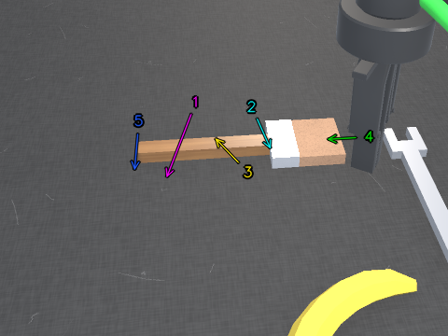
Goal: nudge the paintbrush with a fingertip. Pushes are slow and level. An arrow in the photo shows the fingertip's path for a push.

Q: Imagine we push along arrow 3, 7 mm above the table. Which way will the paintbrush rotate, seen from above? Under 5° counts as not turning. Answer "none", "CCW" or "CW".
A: CW
